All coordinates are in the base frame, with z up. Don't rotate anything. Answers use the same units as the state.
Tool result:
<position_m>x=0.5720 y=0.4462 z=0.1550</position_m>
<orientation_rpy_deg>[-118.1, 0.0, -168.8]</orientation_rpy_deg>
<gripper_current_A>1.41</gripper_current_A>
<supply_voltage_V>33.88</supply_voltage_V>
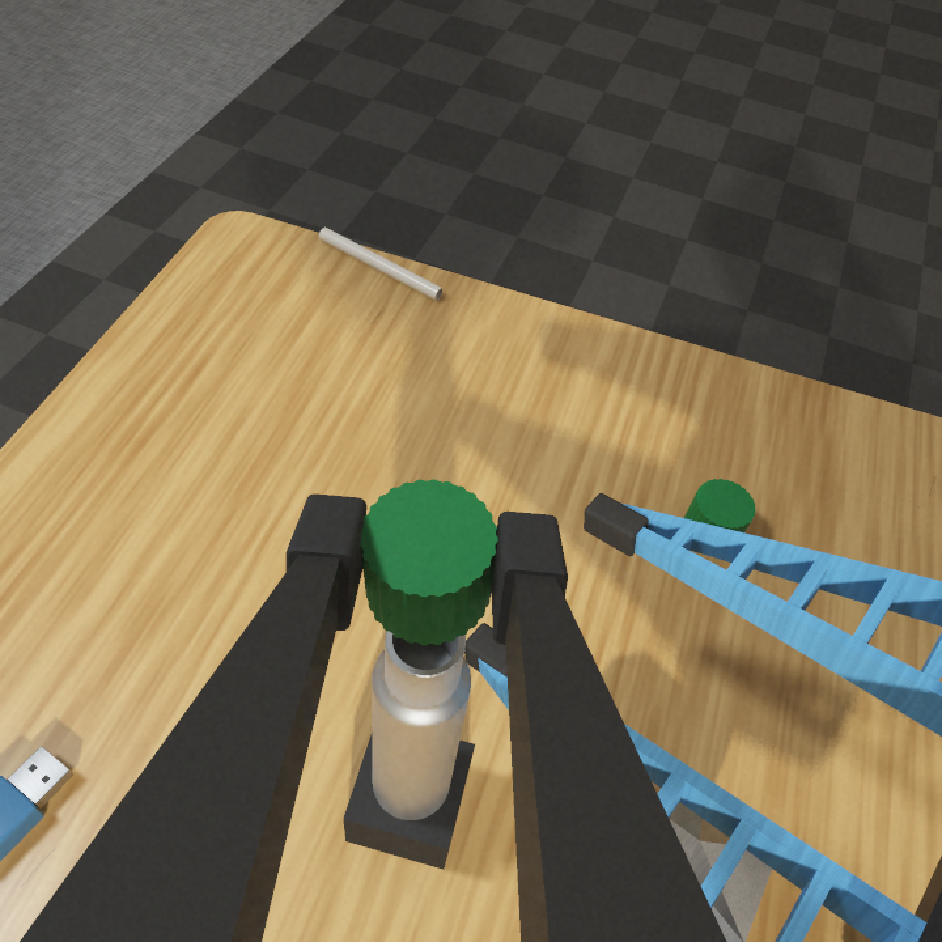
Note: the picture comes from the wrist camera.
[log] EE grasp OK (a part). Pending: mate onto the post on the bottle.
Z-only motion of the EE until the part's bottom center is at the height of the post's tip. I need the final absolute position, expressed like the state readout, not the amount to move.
x=0.5720 y=0.4462 z=0.1327
